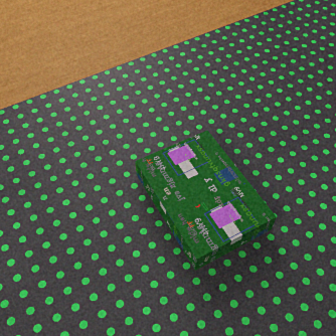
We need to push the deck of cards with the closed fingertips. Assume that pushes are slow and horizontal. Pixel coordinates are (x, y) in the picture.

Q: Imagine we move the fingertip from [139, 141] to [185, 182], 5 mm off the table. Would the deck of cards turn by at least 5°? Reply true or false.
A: false
